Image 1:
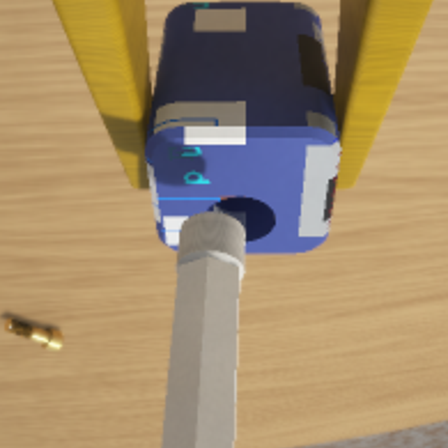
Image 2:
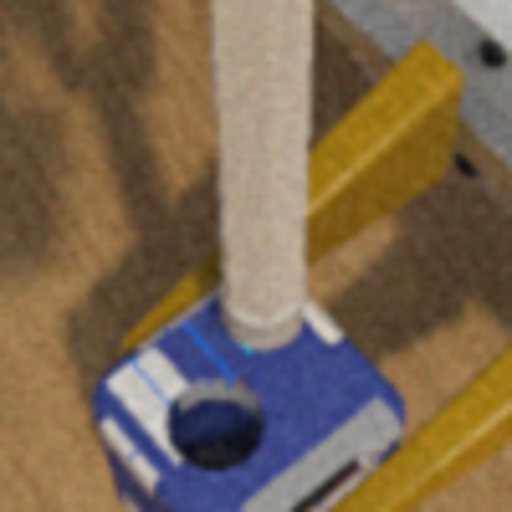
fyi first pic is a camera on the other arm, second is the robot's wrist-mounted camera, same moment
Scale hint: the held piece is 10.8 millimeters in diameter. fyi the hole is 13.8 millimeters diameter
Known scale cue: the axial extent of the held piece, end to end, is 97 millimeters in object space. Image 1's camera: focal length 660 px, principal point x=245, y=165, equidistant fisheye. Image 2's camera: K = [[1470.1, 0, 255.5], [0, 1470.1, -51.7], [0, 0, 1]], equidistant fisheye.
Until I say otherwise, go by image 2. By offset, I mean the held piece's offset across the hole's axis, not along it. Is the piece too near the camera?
No

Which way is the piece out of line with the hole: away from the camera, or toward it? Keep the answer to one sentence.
It is out of line away from the camera.

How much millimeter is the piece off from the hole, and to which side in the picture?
6.8 mm to the right

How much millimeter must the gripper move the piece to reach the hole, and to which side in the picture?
6.8 mm to the left

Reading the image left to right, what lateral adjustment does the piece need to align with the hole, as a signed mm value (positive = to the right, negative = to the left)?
-6.8 mm
